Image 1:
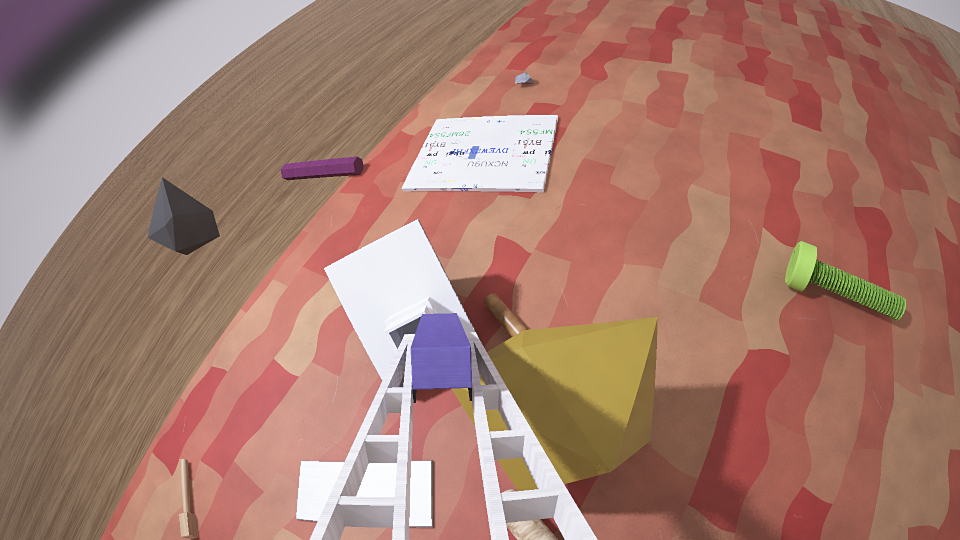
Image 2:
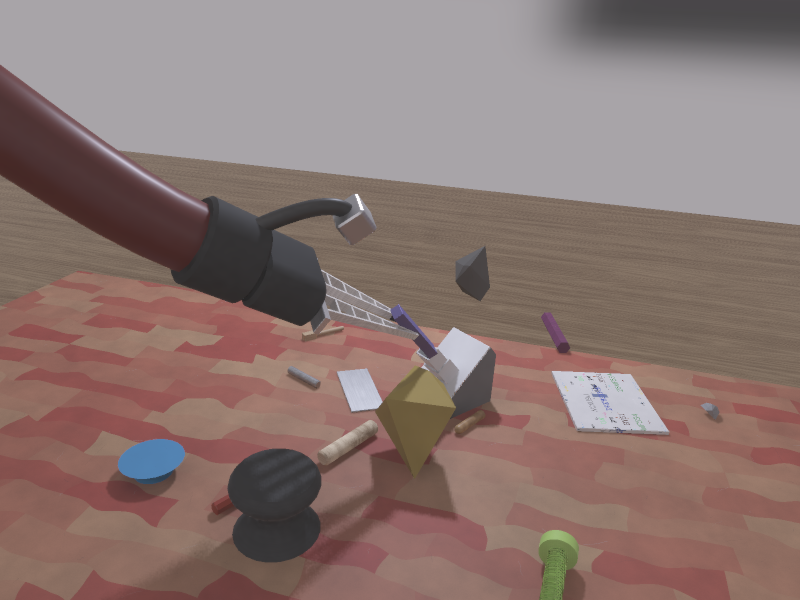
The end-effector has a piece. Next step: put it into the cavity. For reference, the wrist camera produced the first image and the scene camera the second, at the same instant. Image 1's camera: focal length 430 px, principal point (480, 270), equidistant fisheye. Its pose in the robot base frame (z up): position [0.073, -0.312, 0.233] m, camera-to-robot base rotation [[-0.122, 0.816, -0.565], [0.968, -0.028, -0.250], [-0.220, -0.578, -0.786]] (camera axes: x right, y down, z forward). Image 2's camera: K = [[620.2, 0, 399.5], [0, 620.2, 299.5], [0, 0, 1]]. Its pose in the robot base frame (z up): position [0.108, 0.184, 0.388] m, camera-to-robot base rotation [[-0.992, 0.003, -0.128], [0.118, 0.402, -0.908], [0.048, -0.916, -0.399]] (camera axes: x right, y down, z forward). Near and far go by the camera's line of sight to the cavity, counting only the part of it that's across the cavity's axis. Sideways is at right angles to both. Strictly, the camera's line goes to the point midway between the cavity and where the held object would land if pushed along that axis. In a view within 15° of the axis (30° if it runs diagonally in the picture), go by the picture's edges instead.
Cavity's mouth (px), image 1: (412, 337)
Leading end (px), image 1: (439, 325)
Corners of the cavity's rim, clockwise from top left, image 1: (388, 332), (422, 315), (436, 341), (402, 358)
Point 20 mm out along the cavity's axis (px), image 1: (409, 345)
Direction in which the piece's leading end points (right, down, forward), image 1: [-0.10, 0.00, 1.00]
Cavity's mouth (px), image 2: (426, 350)
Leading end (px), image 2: (431, 351)
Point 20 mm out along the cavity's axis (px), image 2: (418, 341)
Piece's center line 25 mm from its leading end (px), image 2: (420, 339)
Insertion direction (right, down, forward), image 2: [0.47, 0.55, 0.69]
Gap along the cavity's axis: 8 mm
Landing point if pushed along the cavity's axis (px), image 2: (434, 355)
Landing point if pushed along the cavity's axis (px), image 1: (439, 323)
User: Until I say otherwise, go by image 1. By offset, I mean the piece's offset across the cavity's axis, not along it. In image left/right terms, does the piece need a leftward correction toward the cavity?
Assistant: Yes
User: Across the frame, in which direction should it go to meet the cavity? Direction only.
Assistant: left
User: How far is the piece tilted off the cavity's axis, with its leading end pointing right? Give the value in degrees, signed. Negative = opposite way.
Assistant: 0
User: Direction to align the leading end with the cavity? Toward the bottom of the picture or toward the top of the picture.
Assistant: Down
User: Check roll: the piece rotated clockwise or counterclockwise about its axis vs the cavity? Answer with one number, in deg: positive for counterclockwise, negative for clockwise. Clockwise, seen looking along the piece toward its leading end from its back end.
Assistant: -26
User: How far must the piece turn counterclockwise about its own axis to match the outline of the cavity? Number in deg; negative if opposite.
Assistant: 26
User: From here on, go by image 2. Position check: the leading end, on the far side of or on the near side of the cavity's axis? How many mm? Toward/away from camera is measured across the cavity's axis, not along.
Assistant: 13 mm to the near side
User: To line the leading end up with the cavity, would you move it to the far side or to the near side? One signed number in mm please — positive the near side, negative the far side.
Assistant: -13
